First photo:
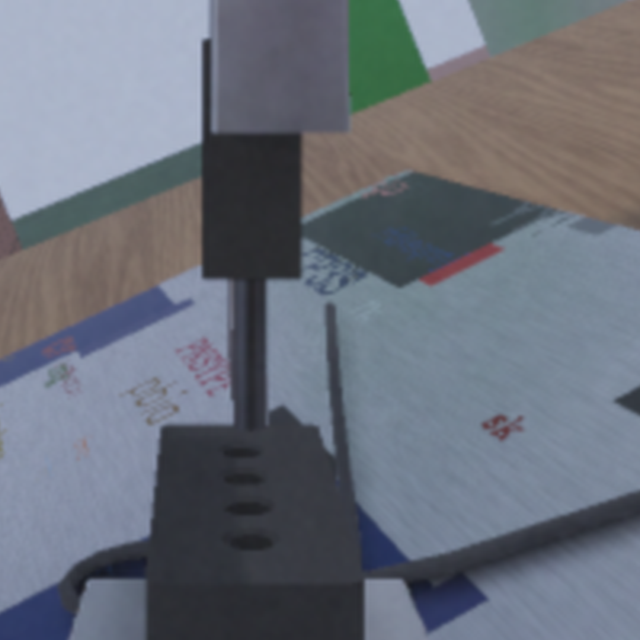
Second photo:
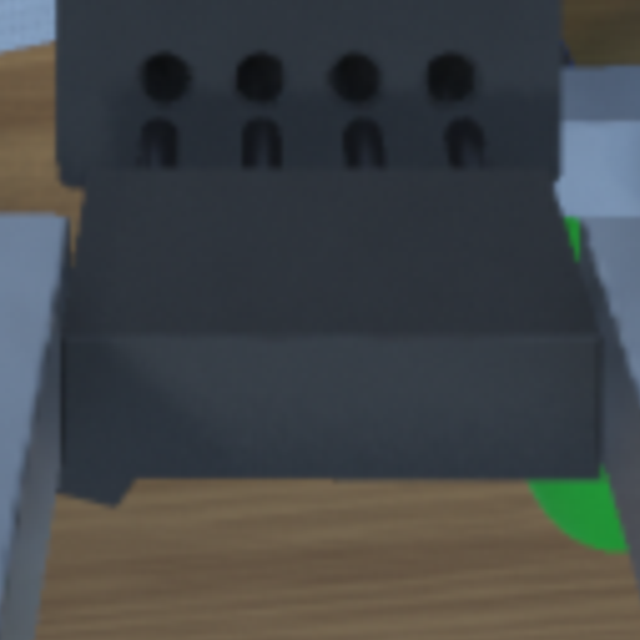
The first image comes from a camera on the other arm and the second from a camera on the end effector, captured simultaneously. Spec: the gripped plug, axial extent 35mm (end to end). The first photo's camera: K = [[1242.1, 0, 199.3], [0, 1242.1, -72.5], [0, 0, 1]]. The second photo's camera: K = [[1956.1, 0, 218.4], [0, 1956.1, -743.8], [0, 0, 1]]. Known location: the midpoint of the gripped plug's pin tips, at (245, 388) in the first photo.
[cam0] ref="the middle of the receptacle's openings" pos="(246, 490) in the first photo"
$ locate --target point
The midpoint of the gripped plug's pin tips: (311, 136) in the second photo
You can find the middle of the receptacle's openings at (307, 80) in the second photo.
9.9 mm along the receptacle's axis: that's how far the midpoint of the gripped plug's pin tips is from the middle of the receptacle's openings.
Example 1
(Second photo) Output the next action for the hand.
It's lined up and straight, so slide it straight in.
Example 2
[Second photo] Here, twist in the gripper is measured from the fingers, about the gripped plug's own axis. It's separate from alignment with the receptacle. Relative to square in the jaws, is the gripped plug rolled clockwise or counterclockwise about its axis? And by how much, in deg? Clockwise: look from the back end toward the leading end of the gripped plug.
0.0°
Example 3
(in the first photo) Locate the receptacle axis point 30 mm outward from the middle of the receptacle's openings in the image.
(245, 185)
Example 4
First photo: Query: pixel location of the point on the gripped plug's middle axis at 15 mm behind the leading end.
(245, 236)
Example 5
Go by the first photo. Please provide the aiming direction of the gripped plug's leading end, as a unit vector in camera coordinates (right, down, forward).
[0.00, 1.00, -0.09]
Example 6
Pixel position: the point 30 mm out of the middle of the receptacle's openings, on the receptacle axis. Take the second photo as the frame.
(321, 276)
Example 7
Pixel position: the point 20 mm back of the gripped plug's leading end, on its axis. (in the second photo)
(321, 275)
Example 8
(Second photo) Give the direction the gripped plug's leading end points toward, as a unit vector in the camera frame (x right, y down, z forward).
[0.01, -0.03, 1.00]
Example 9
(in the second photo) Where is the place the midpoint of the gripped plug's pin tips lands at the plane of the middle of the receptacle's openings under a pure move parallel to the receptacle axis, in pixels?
(307, 80)
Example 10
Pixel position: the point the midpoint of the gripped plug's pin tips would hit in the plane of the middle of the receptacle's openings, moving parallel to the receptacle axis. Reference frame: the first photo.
(246, 490)
